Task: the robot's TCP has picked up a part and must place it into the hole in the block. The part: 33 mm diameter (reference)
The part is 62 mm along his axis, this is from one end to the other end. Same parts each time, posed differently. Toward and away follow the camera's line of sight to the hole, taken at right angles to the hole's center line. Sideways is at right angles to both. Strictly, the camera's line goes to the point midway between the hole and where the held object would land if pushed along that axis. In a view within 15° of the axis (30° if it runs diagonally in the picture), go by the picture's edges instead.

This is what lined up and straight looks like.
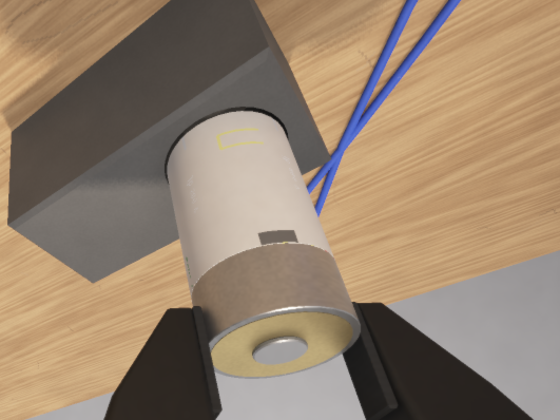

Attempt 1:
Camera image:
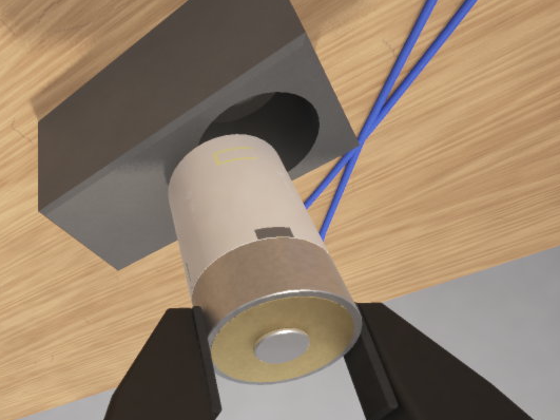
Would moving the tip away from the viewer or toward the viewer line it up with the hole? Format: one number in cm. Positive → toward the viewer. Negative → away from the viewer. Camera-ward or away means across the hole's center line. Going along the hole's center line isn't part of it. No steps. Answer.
0.36
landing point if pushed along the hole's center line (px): x=219, y=168
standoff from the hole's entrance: 0.71 cm

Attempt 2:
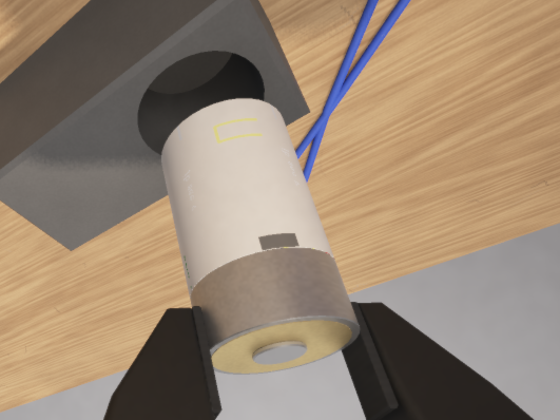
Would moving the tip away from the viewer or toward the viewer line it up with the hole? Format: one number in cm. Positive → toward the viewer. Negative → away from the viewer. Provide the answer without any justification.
0.72
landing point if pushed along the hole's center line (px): x=215, y=126
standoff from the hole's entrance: 0.86 cm

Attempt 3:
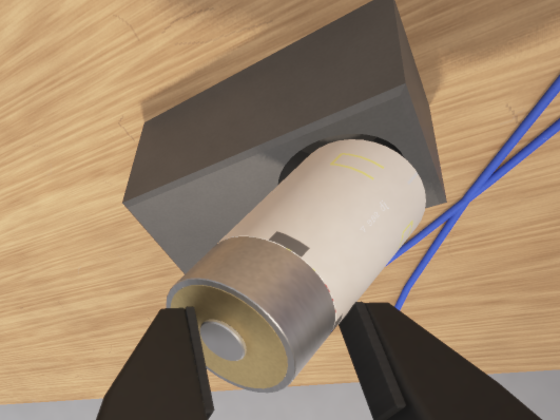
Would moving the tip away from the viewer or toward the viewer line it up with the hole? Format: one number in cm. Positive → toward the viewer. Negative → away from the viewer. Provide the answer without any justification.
-1.03
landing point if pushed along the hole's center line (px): x=353, y=152
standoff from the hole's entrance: 1.82 cm

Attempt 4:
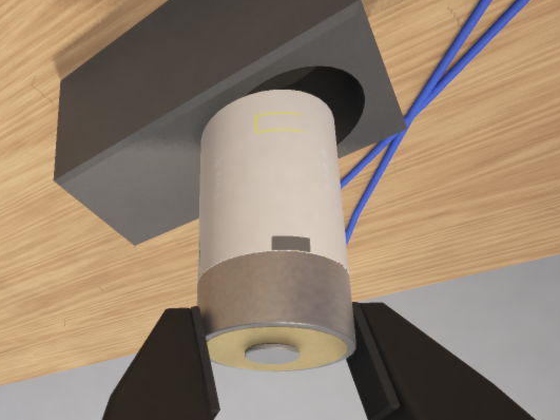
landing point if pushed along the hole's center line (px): x=262, y=126
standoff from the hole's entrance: 0.38 cm

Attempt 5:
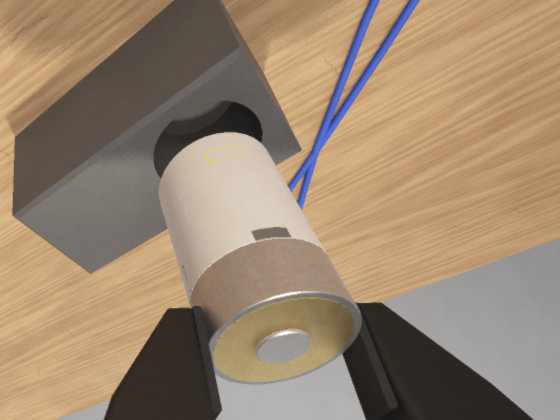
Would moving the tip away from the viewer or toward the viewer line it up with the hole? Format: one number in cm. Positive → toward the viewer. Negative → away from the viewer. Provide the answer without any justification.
-0.21
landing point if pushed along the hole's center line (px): x=202, y=146
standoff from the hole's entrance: 1.78 cm

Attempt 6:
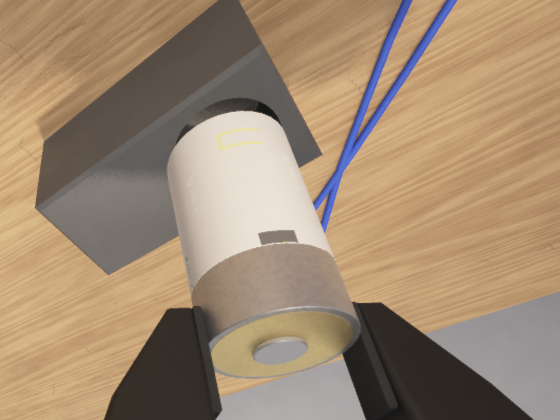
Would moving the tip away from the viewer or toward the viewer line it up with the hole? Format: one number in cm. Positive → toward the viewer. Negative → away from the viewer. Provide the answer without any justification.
-1.17
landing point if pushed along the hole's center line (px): x=213, y=120
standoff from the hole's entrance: 2.30 cm

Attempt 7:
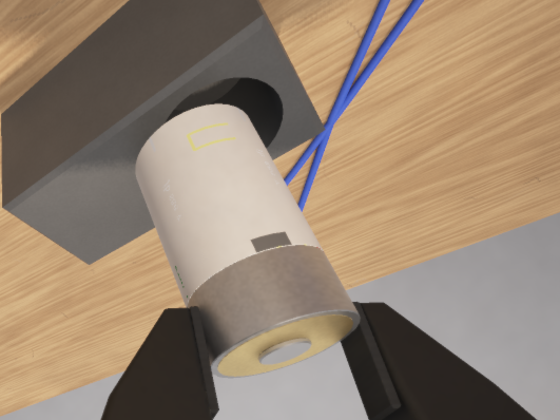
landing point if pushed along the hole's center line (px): x=187, y=135
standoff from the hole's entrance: 0.73 cm
